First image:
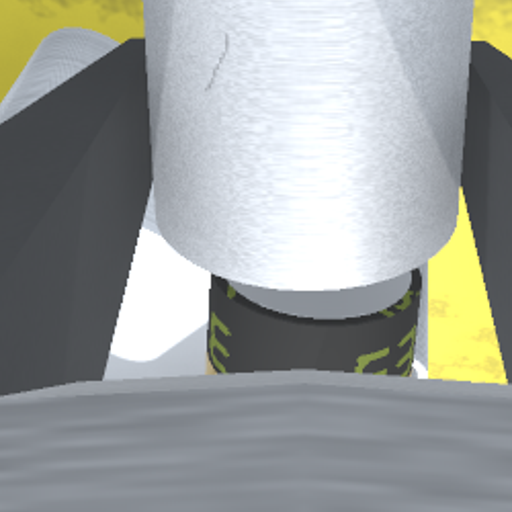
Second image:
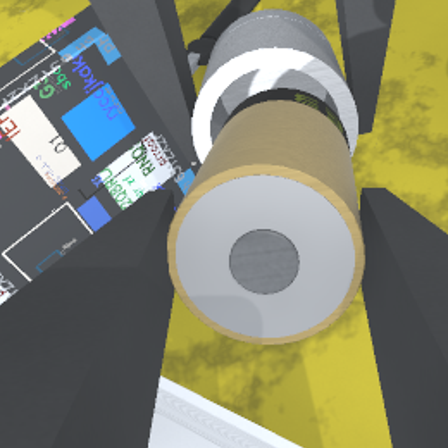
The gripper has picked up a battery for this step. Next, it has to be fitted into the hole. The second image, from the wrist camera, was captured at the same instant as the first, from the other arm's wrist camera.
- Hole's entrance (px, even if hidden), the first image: (306, 200)
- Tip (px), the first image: (316, 264)
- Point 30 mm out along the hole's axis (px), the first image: (305, 366)
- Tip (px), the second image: (283, 152)
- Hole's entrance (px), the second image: (275, 130)
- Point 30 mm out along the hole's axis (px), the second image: (277, 176)
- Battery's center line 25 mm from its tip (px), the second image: (277, 186)
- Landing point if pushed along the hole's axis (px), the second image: (282, 135)
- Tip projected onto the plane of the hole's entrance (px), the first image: (317, 195)

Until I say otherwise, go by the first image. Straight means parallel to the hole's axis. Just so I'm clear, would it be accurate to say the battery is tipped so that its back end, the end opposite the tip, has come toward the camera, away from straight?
Yes

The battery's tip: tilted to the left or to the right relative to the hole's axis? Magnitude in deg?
4 degrees right

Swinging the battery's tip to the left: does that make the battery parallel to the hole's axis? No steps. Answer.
Yes

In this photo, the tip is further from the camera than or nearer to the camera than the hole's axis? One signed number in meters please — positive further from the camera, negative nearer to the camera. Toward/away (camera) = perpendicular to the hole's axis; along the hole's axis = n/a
0.0017

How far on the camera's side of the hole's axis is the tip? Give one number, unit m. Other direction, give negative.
-0.0017

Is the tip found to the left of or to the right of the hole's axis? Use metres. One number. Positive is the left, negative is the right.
-0.0016

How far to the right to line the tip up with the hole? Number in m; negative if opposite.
-0.0016
